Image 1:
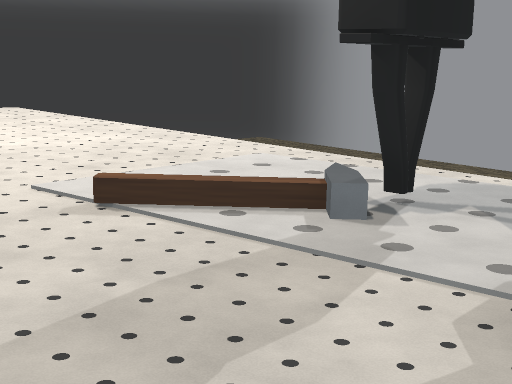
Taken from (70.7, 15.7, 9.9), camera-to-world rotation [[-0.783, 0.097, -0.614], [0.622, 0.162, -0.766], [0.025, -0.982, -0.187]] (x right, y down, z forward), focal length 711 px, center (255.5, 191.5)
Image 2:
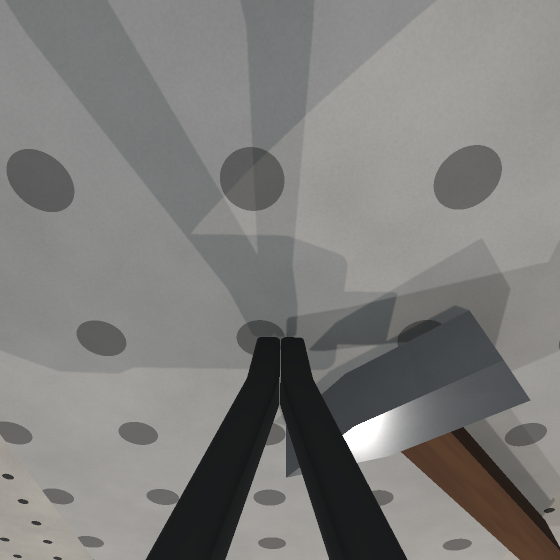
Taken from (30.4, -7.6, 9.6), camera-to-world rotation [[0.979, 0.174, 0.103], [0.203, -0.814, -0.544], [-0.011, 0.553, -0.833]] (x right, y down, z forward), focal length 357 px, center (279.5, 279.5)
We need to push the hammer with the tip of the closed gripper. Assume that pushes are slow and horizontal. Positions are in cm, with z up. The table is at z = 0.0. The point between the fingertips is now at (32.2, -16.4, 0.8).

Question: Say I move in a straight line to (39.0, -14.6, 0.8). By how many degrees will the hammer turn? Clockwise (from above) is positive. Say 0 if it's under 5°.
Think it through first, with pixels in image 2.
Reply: The push goes from (280, 354) to (491, 346).
In image 2, it goes mostly right.
The center of mass is at (411, 410). Projected to the push's height, it's at (409, 402).
The push's line passes above the center of mass.
Pushing right, above the center of mass, turns it clockwise.
Answer: 22

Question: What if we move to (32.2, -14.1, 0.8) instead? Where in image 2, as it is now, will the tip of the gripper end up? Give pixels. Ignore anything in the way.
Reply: (295, 302)

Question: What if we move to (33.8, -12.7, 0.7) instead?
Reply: (359, 273)
